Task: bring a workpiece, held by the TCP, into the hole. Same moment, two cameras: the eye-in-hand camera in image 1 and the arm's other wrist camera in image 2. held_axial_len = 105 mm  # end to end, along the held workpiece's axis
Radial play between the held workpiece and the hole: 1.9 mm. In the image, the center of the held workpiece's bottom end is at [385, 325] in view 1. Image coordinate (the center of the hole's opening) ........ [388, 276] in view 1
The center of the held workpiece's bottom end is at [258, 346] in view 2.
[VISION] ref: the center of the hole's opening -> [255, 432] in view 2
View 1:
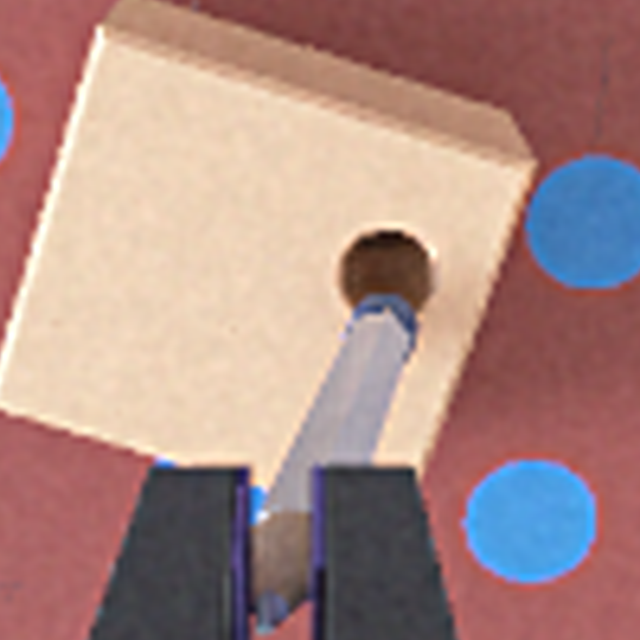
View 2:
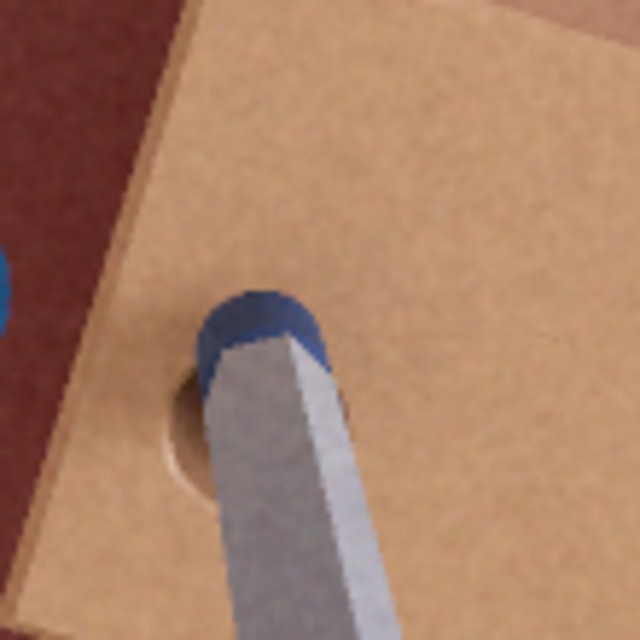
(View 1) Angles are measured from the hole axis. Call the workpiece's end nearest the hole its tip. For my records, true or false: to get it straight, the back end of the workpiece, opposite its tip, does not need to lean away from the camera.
False
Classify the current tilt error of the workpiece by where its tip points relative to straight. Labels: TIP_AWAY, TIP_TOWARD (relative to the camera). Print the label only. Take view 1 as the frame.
TIP_AWAY
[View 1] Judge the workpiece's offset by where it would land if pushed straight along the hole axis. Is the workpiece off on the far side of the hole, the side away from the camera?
Yes
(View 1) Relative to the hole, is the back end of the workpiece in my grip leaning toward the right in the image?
No
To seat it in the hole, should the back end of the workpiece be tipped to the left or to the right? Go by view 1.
right
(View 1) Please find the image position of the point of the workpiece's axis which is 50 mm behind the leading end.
[343, 429]
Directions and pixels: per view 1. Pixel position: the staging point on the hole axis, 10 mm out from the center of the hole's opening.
[391, 298]
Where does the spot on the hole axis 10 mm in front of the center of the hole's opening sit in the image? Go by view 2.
[246, 470]
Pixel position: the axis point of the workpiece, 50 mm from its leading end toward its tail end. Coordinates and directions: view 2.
[315, 623]
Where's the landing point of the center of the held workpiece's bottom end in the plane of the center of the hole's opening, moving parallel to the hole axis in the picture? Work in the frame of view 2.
[259, 343]
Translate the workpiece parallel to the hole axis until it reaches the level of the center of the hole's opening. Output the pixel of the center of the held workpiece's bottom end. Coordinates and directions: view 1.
[384, 323]
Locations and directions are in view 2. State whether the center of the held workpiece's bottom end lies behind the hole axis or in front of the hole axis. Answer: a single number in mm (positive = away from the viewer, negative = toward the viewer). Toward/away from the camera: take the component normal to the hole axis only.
-7.2
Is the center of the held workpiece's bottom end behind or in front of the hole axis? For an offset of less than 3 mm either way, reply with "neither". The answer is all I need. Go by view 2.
In front
